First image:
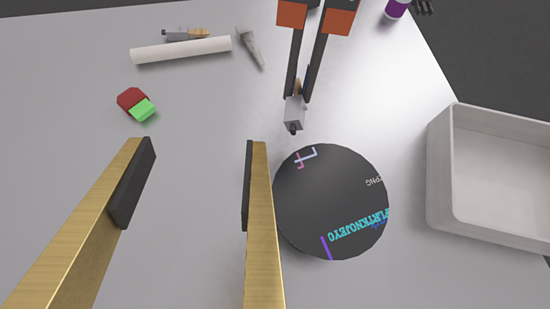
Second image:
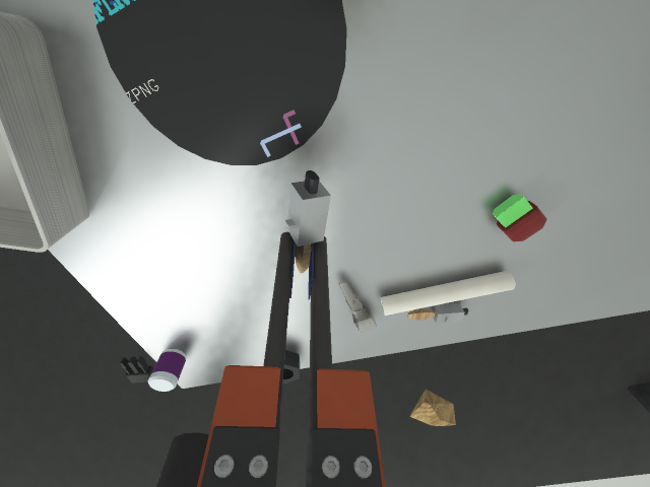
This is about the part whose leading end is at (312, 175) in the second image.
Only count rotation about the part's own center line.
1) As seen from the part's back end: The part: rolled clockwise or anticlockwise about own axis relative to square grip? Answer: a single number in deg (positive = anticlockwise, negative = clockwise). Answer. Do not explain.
-25
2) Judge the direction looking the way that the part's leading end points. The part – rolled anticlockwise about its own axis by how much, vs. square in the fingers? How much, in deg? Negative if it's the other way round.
-25
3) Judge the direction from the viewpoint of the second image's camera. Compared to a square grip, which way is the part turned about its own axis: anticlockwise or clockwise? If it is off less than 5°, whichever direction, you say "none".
anticlockwise
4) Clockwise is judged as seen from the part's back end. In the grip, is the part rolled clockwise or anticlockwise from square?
clockwise
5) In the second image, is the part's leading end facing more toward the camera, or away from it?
toward
